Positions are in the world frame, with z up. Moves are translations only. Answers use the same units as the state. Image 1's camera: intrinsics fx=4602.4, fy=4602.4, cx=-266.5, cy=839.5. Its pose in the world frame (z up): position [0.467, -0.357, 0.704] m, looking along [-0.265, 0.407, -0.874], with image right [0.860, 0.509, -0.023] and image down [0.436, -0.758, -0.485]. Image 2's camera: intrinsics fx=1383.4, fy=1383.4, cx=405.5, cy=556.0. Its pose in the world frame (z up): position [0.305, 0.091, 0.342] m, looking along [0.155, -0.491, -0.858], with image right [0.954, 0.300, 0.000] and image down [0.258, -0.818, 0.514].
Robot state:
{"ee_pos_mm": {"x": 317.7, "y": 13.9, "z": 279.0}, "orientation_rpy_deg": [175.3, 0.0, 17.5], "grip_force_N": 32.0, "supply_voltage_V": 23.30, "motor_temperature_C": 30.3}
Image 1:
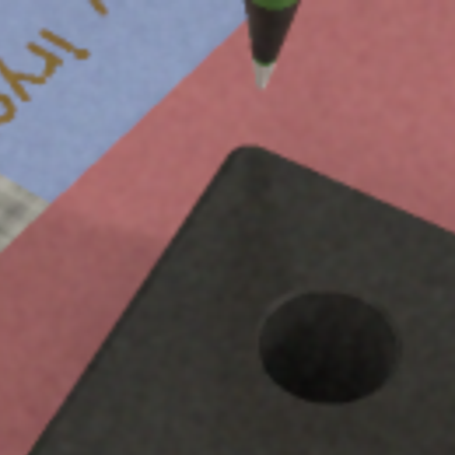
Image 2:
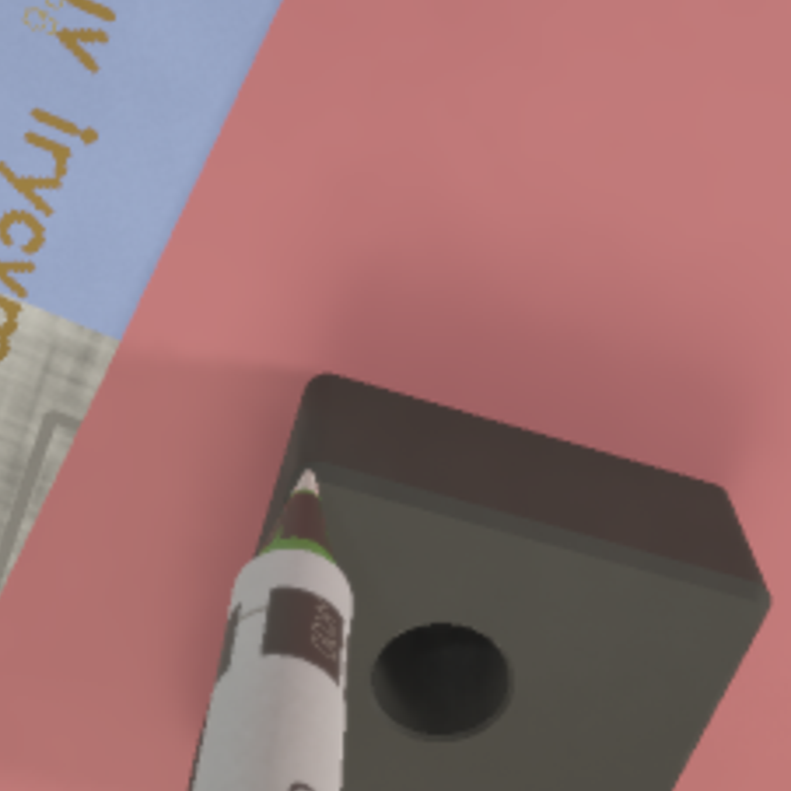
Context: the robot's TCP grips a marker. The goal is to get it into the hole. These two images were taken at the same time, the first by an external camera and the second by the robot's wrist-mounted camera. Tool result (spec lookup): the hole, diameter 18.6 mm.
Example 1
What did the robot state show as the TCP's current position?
{"x": 317.7, "y": 13.9, "z": 279.0}
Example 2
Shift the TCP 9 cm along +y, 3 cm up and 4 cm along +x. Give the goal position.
{"x": 357.7, "y": 103.9, "z": 309.0}
